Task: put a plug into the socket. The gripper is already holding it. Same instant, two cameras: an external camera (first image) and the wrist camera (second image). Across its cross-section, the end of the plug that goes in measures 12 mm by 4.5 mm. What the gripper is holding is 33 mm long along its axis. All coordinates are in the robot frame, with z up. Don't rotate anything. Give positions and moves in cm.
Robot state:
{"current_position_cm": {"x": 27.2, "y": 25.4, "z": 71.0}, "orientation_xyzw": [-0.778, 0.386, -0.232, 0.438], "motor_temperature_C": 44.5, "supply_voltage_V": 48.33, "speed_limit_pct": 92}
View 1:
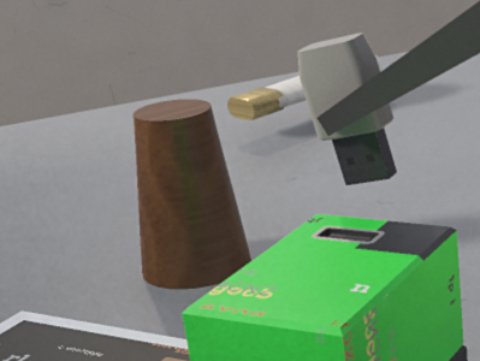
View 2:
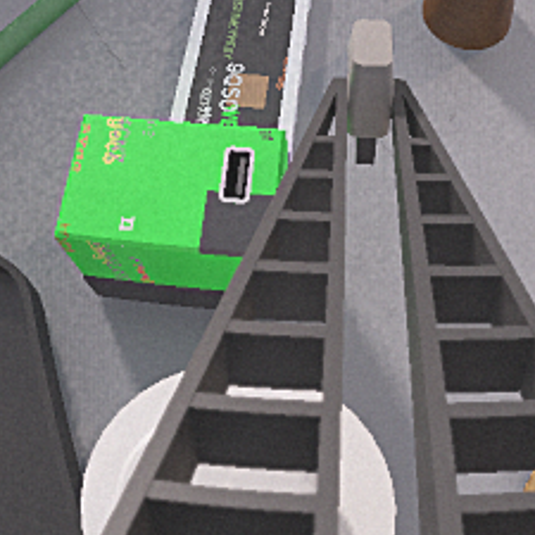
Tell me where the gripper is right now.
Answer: {"x": 27.2, "y": 25.4, "z": 71.0}
